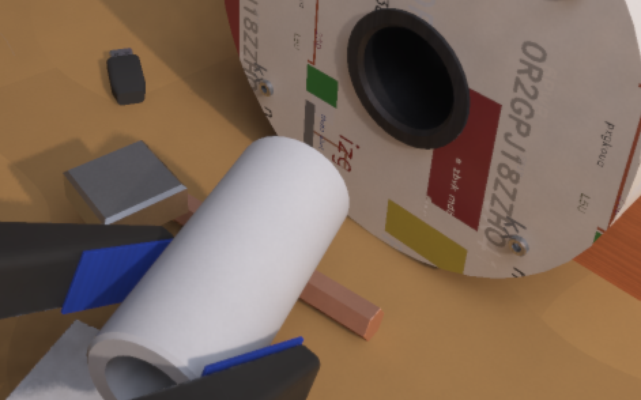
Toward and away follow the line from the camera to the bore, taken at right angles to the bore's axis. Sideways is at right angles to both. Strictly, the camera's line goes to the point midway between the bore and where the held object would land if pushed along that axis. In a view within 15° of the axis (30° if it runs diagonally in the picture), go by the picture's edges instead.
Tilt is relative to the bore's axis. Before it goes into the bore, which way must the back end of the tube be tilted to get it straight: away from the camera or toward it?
The back end must be tilted 12.2° away from the camera.

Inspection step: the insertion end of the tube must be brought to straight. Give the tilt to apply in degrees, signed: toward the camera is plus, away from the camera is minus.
12.2°

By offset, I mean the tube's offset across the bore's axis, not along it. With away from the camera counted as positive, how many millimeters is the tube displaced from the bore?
9 mm

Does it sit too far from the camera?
Yes.

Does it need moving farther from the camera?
No.

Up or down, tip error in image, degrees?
Up 15.3°

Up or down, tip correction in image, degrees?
Down 15.3°

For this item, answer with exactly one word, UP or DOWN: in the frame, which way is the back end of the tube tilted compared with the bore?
DOWN

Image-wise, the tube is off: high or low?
Low

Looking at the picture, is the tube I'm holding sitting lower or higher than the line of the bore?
lower

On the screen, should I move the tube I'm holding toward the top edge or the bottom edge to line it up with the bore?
top
